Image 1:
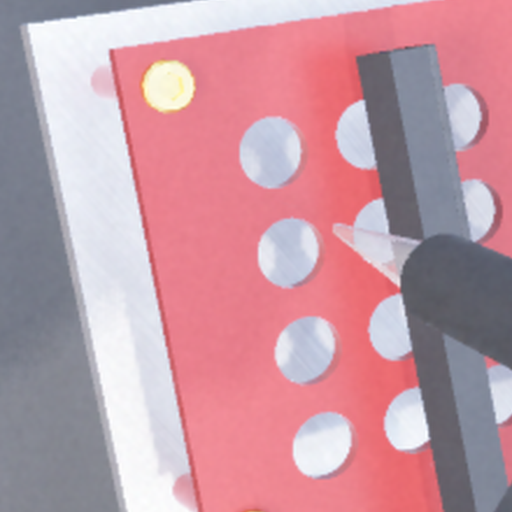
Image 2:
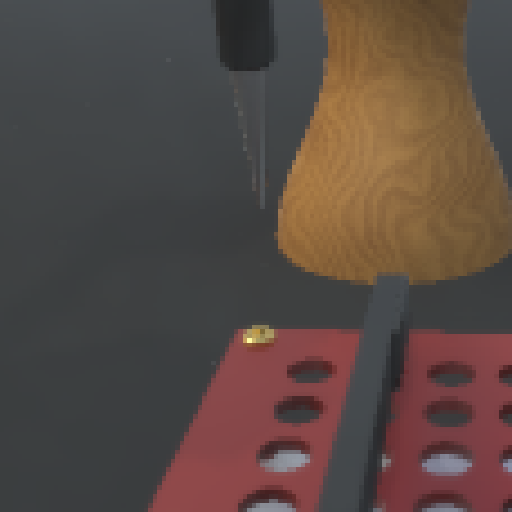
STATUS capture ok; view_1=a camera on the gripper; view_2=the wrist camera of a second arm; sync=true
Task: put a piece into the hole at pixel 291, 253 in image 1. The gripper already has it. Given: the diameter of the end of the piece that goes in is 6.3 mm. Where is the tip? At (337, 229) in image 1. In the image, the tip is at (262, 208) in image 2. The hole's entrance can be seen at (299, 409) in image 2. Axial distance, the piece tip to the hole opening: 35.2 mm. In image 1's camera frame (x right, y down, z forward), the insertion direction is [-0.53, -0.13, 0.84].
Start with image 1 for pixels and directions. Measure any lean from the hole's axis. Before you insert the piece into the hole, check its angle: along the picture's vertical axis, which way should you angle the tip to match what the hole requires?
Down
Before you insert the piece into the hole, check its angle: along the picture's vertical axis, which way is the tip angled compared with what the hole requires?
Up
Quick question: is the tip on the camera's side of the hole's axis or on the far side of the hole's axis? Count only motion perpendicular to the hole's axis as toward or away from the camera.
camera's side
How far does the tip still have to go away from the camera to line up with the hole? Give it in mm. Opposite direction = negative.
9.3
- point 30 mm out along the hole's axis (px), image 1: (384, 279)
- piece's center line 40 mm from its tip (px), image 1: (502, 308)
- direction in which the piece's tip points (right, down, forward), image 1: [-0.53, -0.22, 0.82]
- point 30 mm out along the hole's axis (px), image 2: (292, 255)
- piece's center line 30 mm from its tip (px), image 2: (246, 43)
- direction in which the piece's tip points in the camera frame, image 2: [0.00, 0.92, 0.40]
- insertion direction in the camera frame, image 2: [-0.02, 0.95, 0.32]
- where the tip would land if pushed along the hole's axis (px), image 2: (271, 385)
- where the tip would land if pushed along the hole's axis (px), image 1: (233, 203)
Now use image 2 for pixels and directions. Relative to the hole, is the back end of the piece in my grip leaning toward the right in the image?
No
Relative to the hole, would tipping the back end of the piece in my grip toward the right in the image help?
Yes
